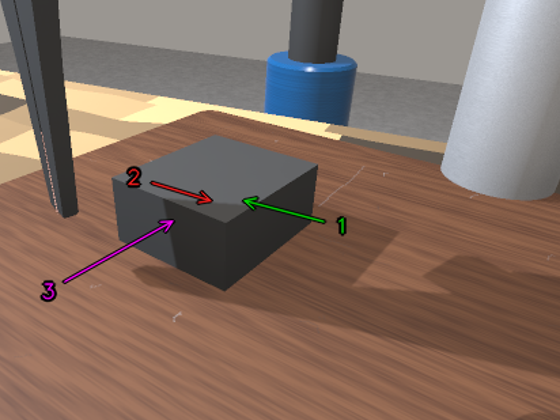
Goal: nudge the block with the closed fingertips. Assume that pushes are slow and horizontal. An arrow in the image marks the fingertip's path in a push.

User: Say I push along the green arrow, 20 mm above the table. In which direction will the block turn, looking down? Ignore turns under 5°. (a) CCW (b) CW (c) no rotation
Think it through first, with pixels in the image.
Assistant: The push goes from (323, 221) to (244, 200).
In the image, it goes mostly left.
The center of mass is at (219, 202). Projected to the push's height, it's at (219, 193).
The push's line passes through the center of mass.
Pushing left, through the center of mass, slides it with almost no turn.
Answer: c
